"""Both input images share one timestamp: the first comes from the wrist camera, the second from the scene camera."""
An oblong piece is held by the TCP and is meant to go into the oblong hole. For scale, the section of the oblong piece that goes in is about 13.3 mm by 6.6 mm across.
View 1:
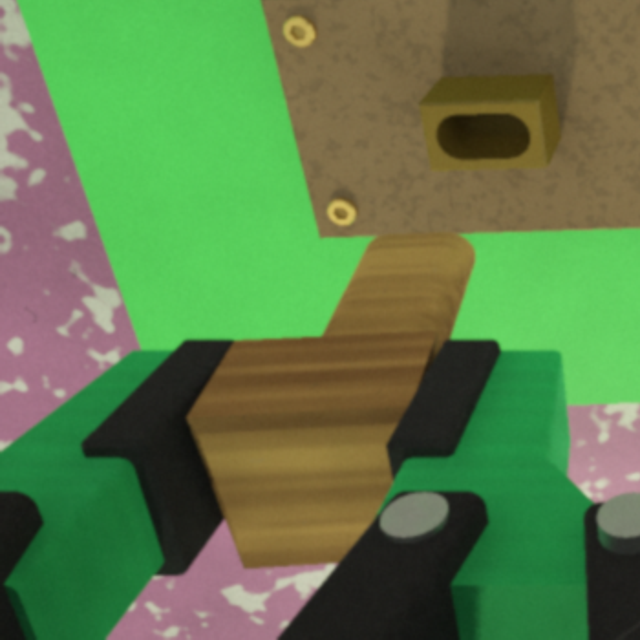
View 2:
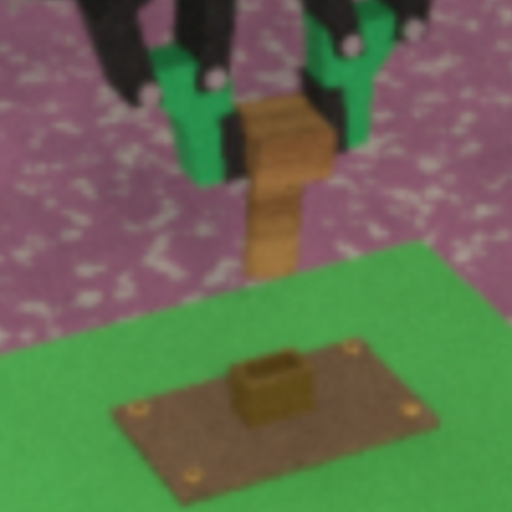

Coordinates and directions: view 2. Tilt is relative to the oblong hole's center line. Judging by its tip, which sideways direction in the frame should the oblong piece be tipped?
Right
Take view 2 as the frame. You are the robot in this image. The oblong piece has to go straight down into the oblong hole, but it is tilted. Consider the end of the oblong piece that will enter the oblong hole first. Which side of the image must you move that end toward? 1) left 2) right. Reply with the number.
2
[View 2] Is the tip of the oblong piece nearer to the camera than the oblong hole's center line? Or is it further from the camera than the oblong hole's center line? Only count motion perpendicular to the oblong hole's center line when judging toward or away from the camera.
Nearer
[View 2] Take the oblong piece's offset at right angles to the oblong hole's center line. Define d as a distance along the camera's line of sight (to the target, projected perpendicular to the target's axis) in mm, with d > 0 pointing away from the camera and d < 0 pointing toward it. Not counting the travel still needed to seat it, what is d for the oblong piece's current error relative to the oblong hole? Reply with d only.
-4.3
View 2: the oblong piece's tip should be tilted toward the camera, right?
yes
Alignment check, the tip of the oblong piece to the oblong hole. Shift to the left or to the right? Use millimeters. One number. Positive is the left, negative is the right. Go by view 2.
0.6
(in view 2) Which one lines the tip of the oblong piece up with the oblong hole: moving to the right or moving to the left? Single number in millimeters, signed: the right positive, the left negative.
-0.6
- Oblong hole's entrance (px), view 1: [483, 136]
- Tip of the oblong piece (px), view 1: [421, 255]
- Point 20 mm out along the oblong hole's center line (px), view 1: [446, 194]
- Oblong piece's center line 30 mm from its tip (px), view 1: [352, 422]
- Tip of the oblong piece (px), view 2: [270, 269]
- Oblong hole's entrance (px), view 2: [271, 365]
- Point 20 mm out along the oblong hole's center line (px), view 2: [268, 293]
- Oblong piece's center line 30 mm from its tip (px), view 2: [277, 155]
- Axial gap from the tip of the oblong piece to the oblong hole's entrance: 29.1 mm
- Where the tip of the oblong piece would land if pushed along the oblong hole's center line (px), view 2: [274, 375]
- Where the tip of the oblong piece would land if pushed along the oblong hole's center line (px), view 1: [478, 162]
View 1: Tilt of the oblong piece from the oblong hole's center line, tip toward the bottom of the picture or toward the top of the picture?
Up
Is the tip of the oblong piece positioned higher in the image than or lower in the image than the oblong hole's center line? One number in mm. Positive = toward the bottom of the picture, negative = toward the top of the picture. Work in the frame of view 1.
4.2
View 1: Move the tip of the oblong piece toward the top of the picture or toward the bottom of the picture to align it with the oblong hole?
Up
